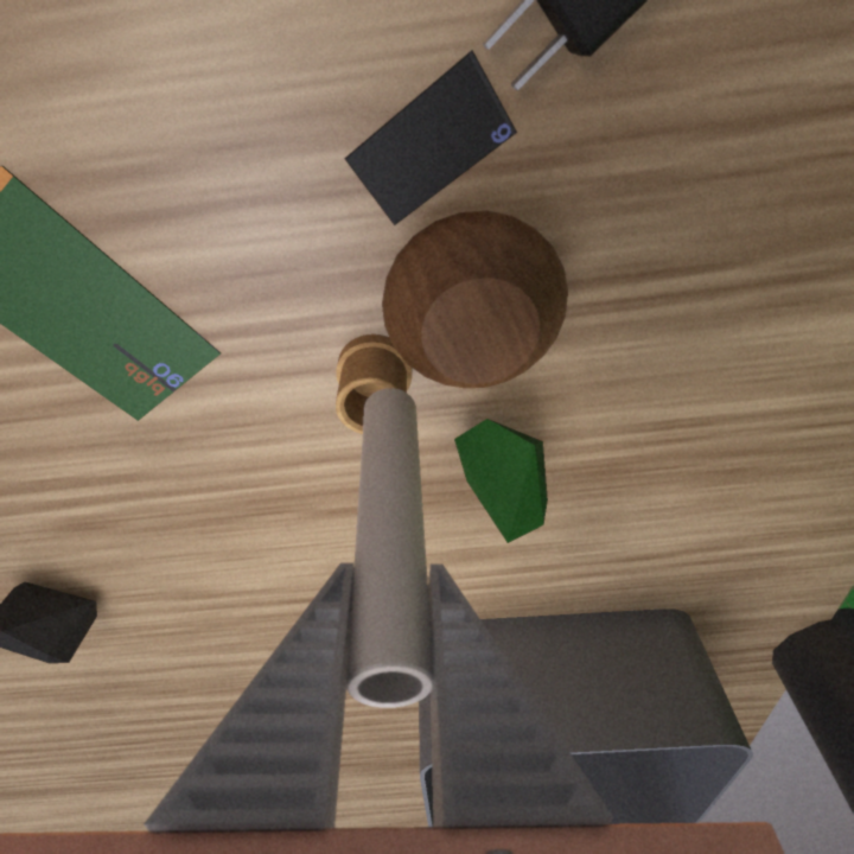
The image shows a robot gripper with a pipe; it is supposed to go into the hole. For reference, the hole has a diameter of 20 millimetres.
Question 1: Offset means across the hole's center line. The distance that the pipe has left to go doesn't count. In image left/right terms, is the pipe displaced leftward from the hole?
No
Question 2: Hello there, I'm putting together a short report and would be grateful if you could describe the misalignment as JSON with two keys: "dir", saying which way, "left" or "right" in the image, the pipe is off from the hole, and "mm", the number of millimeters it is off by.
{"dir": "right", "mm": 7}
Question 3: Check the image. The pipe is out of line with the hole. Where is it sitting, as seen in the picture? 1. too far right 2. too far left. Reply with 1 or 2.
1
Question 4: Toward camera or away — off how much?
6 mm toward the camera.
